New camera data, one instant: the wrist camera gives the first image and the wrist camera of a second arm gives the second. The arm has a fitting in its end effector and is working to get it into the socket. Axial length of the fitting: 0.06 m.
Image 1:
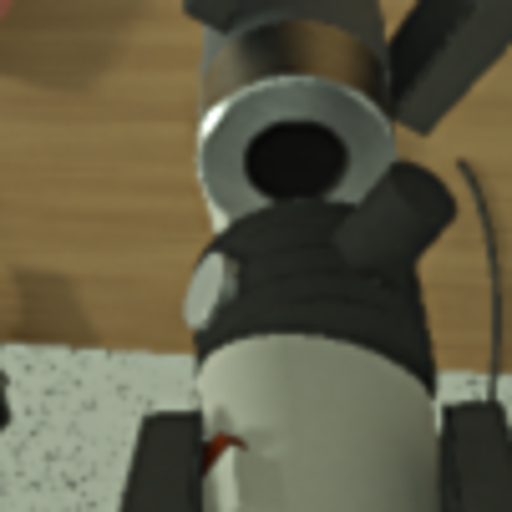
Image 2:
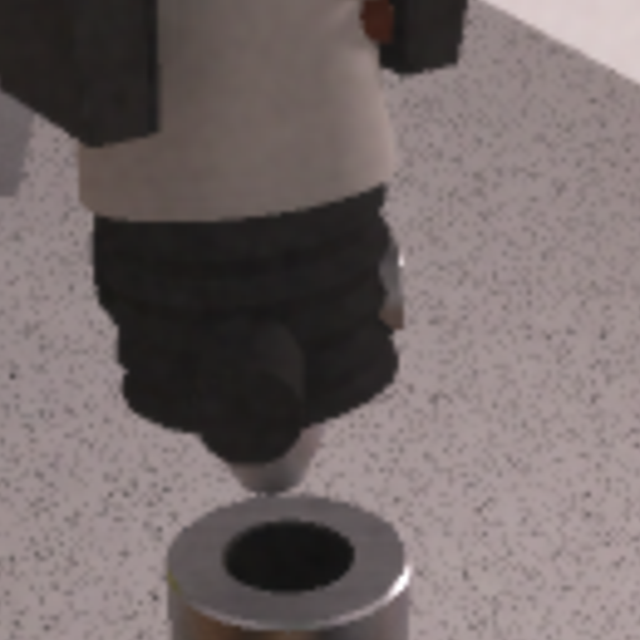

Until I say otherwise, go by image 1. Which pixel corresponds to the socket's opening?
(296, 163)
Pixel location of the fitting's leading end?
(297, 218)
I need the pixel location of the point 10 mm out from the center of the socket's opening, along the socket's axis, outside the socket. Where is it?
(298, 228)
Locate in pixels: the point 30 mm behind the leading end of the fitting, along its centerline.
(326, 462)
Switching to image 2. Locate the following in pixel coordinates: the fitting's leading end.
(272, 477)
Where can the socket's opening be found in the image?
(288, 555)
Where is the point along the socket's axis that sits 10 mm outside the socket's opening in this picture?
(286, 442)
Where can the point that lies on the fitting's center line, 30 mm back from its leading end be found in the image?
(226, 87)
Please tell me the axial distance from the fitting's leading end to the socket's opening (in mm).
6.0 mm
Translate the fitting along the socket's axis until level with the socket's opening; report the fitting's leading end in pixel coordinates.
(273, 543)
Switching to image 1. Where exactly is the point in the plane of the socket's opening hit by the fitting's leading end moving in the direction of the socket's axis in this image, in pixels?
(297, 180)
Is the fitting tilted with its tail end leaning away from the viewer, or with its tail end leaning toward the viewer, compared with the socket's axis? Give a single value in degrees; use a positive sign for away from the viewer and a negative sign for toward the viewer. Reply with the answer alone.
3
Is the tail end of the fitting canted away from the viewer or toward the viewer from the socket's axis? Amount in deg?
away, 3°
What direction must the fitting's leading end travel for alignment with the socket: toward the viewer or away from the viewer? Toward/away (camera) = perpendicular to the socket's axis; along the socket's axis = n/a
toward
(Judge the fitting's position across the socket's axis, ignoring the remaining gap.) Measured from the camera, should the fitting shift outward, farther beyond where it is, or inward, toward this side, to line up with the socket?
Inward
